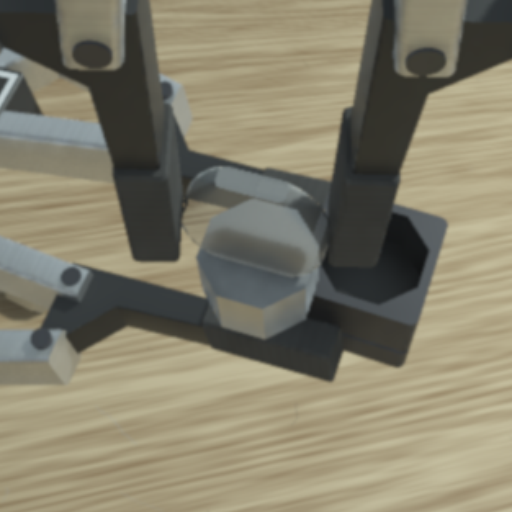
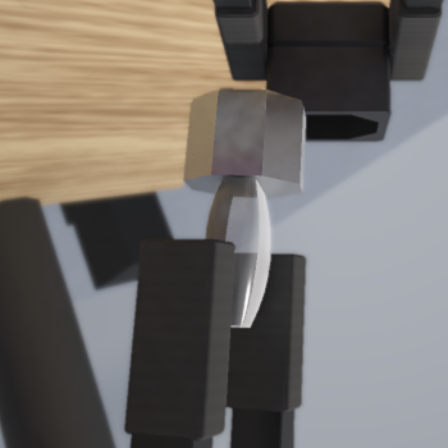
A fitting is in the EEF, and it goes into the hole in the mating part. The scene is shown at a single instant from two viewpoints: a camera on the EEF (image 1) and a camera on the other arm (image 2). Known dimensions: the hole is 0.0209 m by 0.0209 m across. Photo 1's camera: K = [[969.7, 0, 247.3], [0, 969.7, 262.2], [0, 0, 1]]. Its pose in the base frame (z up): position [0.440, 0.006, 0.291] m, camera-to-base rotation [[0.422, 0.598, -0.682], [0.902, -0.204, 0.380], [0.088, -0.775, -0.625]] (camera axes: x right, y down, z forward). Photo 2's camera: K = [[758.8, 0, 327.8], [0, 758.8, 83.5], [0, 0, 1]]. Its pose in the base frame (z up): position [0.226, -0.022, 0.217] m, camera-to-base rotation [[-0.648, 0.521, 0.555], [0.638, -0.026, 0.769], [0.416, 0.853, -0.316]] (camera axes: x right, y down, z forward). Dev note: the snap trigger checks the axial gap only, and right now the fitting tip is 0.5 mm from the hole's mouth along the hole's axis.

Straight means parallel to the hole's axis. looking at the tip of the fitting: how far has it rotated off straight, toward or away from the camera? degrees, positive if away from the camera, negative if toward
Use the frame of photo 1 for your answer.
+2°
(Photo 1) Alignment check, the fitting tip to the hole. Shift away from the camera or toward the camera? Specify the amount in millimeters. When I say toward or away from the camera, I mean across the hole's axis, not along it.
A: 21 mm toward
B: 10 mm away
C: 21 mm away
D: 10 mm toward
B
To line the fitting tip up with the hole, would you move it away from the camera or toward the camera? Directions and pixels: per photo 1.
Away
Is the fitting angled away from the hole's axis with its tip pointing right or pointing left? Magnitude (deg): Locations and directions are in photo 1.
Right, 1 degree
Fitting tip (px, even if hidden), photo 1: (260, 287)
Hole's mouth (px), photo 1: (372, 253)
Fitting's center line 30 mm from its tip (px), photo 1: (254, 213)
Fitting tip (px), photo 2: (250, 105)
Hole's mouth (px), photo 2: (328, 127)
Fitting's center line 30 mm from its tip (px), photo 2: (238, 269)
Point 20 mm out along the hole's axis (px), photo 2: (328, 223)
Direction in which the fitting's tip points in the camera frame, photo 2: [0.03, -0.95, 0.32]
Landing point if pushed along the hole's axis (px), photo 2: (250, 102)
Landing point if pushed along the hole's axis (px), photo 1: (260, 288)
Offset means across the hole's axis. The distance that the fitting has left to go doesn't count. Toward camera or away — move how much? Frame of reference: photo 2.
18 mm away from the camera.
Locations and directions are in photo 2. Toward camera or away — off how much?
18 mm toward the camera.
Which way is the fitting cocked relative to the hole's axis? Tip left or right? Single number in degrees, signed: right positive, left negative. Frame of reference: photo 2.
2
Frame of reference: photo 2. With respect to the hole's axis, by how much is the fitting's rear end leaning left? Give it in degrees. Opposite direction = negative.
2
